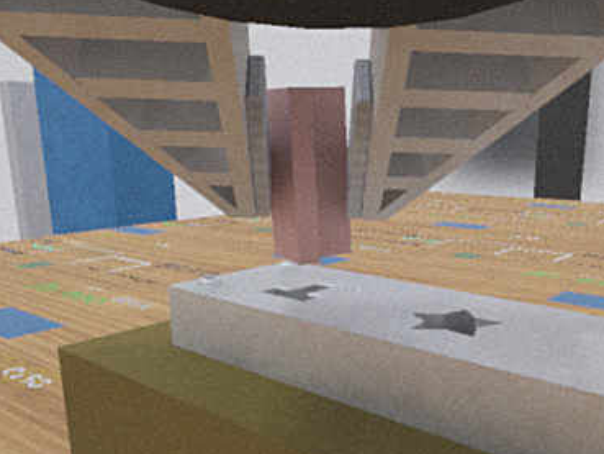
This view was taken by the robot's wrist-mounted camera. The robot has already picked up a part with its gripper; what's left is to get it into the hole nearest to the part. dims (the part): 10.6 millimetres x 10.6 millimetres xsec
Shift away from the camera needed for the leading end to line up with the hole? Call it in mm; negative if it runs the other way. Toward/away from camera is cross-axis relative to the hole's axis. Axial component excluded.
10.6
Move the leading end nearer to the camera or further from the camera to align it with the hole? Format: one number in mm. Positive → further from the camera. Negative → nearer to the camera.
10.6
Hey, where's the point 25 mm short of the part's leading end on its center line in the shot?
(308, 91)
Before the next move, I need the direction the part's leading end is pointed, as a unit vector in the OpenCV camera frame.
[0.03, 0.95, 0.31]
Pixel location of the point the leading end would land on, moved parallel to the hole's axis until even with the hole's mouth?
(318, 304)
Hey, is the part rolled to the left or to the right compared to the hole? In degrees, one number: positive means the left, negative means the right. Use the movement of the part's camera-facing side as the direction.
22
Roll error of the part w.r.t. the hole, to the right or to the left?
Left
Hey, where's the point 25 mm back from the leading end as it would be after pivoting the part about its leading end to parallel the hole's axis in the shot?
(314, 91)
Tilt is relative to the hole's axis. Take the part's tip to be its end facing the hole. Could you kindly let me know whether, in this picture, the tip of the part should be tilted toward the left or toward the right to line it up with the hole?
The tip should be tilted toward the left.
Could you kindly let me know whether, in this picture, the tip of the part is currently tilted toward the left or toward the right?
The tip is tilted toward the right.
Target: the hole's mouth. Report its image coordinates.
(303, 289)
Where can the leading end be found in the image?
(317, 254)
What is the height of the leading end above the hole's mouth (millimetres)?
8.3 mm
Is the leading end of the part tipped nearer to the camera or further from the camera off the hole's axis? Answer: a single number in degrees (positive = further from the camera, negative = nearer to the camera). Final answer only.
2
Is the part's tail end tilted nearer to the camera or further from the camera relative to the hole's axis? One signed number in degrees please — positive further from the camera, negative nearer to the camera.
-2
